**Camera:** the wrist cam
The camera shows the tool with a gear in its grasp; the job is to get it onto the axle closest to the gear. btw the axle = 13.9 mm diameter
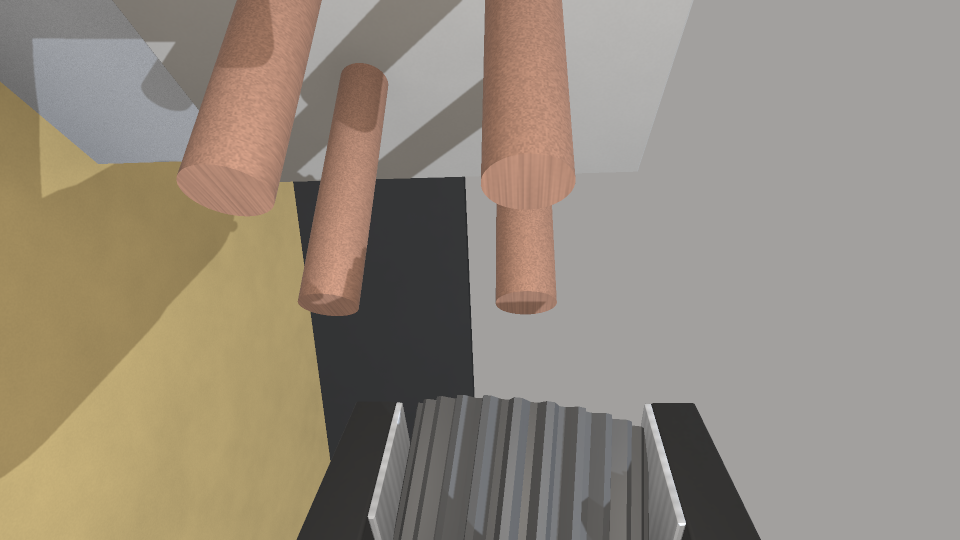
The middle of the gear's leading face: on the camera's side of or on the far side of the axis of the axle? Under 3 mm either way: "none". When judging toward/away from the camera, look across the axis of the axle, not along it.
Camera's side

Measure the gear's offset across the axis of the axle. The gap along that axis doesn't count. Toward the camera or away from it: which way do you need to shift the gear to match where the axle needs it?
Away

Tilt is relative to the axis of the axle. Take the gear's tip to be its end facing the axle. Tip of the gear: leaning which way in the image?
Right

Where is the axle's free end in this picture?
[526, 303]

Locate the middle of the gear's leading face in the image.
[529, 423]

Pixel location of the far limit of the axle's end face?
[526, 314]

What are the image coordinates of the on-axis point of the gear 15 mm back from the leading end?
[520, 515]

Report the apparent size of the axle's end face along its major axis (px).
61 px

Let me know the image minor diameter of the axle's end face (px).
23 px

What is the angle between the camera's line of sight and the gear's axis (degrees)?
80°

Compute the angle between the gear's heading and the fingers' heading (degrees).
32°

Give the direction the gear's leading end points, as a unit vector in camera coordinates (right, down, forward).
[0.14, -0.89, 0.43]

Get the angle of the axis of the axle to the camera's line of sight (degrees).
68°

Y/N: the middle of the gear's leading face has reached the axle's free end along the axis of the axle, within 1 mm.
No

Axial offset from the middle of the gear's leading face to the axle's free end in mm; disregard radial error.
28.8 mm

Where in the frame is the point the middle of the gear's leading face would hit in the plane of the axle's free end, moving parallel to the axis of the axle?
[526, 278]
